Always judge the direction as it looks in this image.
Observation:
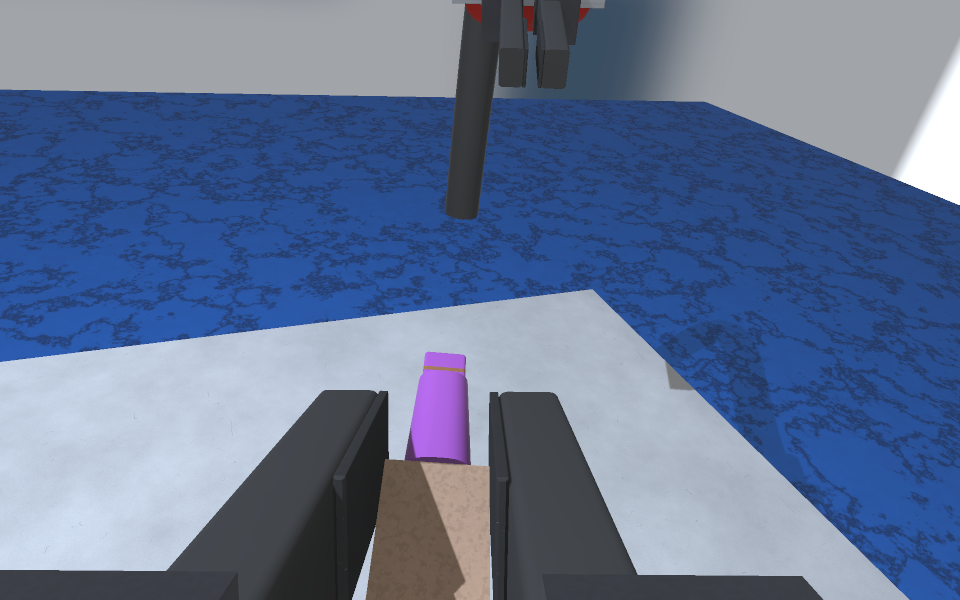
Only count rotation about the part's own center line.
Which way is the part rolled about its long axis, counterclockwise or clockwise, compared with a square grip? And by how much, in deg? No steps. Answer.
6° clockwise

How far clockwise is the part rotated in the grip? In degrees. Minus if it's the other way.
6
